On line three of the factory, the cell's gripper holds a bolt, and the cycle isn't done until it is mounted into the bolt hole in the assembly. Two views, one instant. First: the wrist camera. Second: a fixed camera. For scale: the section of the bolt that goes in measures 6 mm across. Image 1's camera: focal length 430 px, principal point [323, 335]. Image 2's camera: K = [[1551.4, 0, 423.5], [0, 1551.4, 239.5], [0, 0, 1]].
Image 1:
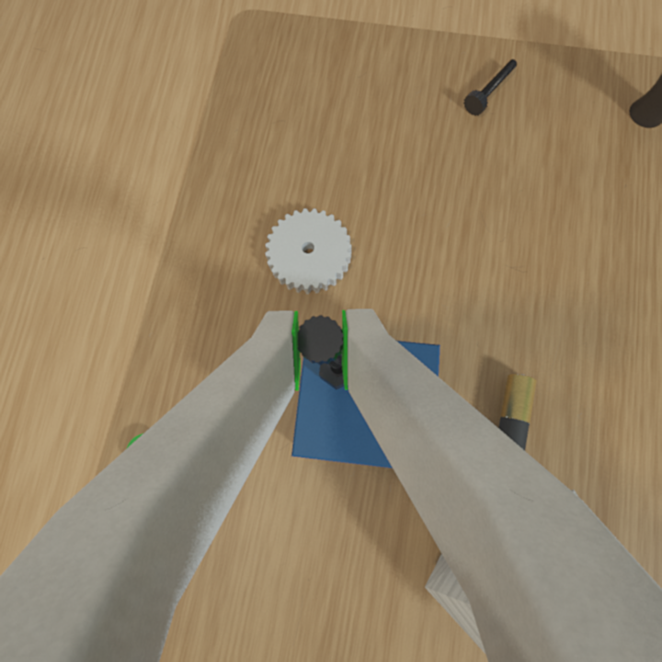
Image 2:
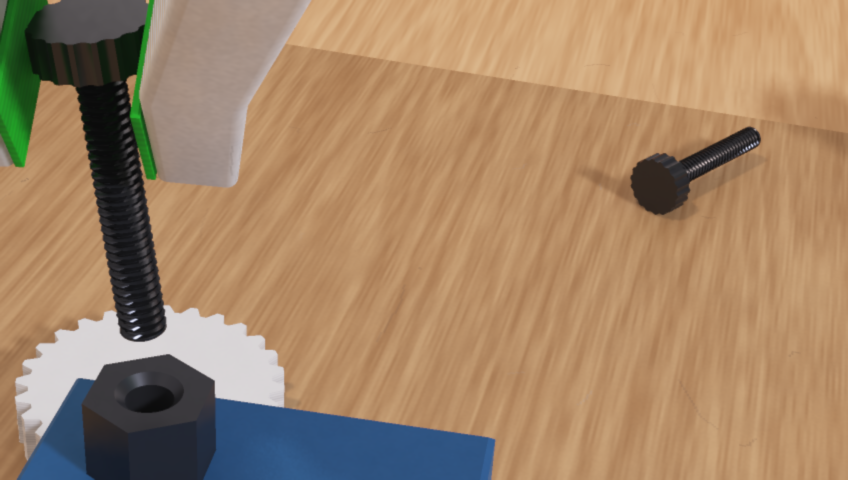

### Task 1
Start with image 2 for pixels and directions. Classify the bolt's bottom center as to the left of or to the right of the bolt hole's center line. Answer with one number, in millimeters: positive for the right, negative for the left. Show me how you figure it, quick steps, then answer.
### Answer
Bottom at [143, 329], bolt hole at [149, 391]
Gap along the axis ≈ 9.1 mm
Pushed straight in, it lands at [146, 389]
Its miss has a component of 2.8 px to the left
Scale that way ≈ 8.04 px/mm
Offset = 2.8 / 8.04 = 0.3 mm
Answer: -0.3
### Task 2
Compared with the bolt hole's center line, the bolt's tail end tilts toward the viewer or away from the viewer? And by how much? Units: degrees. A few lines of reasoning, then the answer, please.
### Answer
Bottom at [143, 329]
30 mm back along its center line: [106, 111]
If it were straight, that would be at [134, 112]
The difference has a component of 2.8 px away from the viewer
At about 3.97 px/mm, that's 2.8 / 3.97 = 0.7 mm
Its tail end leans asin(0.7 / 30) = 1° that way, so its bottom points toward the viewer
Answer: away, 1°
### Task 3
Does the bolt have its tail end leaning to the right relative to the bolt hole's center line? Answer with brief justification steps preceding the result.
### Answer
Bottom at [143, 329]
30 mm back along its center line: [106, 111]
If it were straight, that would be at [134, 112]
The difference has a component of 28.3 px to the left
At about 8.96 px/mm, that's 28.3 / 8.96 = 3.2 mm
Its tail end leans asin(3.2 / 30) = 6° that way, so its bottom points to the right
Answer: no
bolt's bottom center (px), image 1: [336, 361]
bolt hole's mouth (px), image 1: [337, 366]
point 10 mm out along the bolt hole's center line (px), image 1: [337, 362]
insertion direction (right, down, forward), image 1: [0.05, 0.22, 0.97]
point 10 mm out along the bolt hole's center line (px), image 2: [146, 326]
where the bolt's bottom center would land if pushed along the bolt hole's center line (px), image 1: [336, 365]
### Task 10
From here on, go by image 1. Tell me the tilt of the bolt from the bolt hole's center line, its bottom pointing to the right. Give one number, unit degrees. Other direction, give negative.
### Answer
6
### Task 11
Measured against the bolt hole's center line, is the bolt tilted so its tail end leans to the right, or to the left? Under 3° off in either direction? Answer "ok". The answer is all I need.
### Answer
left
